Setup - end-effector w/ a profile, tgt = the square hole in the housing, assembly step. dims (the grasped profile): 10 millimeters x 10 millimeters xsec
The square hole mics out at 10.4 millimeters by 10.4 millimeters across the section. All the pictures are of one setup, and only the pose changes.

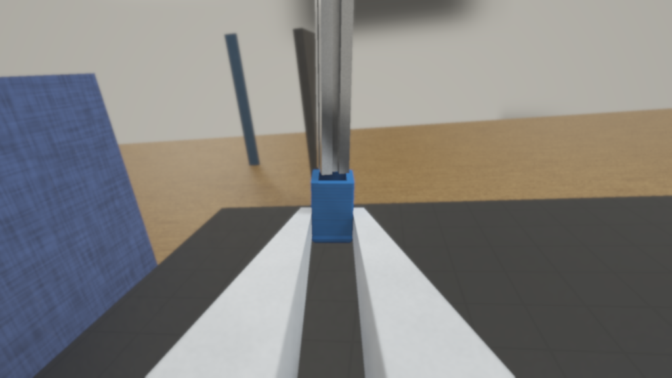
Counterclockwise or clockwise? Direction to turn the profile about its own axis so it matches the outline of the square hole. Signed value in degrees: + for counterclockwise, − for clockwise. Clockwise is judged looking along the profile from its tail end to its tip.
-13
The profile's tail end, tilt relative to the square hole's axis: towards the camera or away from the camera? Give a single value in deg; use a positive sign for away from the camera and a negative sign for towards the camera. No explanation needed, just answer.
0
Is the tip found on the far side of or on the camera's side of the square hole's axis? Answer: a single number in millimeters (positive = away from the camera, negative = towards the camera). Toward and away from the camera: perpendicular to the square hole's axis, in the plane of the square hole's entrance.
-0.1

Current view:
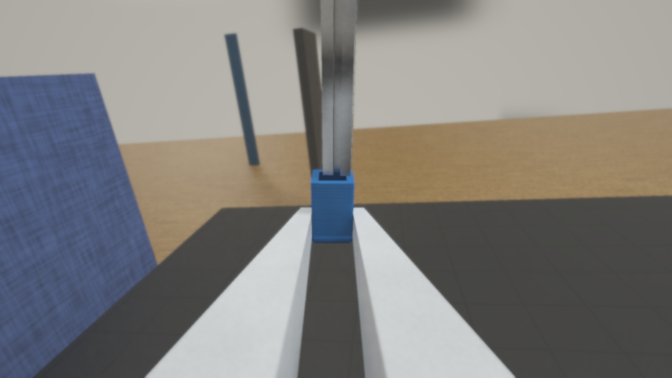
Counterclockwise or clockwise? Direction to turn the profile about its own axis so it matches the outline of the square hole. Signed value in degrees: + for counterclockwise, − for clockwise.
7
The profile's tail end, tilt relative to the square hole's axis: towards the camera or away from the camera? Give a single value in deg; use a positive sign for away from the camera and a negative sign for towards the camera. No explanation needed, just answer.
-6
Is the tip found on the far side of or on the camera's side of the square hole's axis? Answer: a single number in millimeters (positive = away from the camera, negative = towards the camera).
1.3

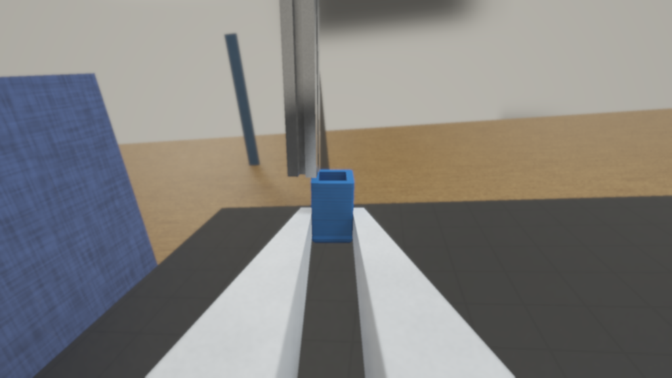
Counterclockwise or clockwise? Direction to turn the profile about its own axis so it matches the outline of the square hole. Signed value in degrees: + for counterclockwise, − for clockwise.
6
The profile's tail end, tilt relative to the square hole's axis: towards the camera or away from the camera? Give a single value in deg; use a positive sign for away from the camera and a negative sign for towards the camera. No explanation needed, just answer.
0
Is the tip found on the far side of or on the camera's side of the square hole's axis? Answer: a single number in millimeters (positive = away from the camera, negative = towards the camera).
-4.4

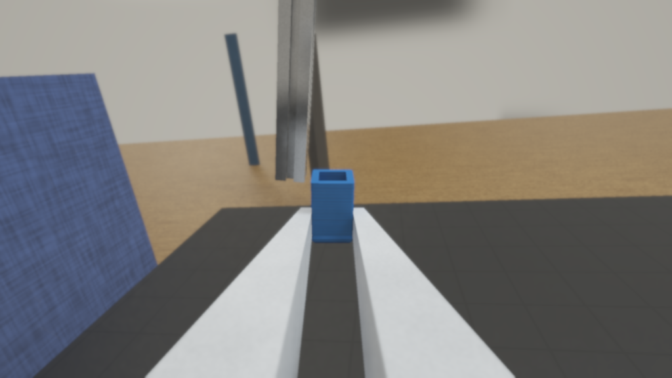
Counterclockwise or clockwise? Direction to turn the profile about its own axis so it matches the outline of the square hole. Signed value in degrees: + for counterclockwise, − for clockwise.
1
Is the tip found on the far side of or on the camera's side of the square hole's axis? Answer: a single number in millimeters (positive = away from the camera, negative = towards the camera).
-4.1

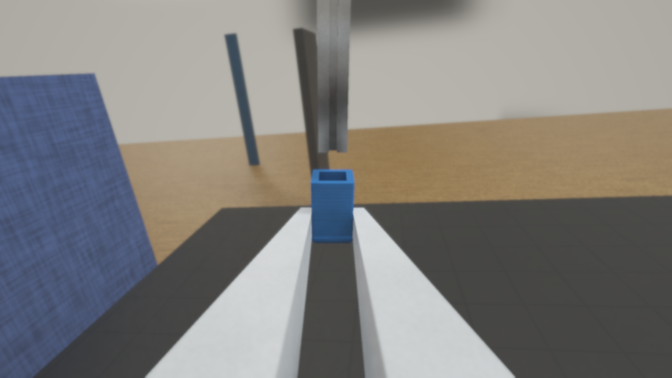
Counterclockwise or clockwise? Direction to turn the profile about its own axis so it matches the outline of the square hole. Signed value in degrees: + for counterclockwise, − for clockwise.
0
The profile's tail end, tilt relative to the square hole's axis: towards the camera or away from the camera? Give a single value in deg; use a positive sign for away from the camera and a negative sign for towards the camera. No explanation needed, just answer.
0
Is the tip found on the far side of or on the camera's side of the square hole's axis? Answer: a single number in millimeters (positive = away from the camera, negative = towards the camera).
0.0

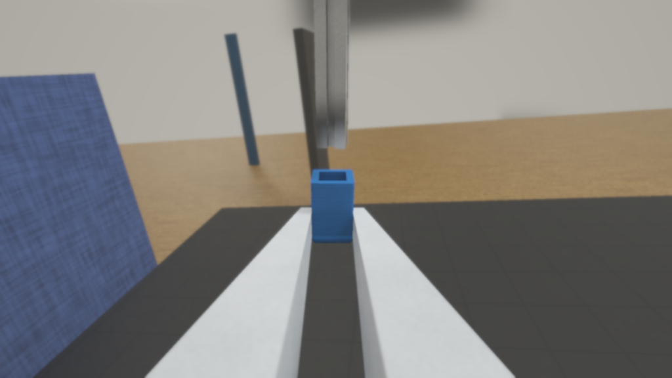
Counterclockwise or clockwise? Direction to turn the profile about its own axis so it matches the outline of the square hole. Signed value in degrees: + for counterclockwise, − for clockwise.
8
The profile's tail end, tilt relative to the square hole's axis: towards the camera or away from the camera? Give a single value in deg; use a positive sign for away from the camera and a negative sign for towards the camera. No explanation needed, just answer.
2
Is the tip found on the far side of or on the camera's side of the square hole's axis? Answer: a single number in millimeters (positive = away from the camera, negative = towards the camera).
-0.1
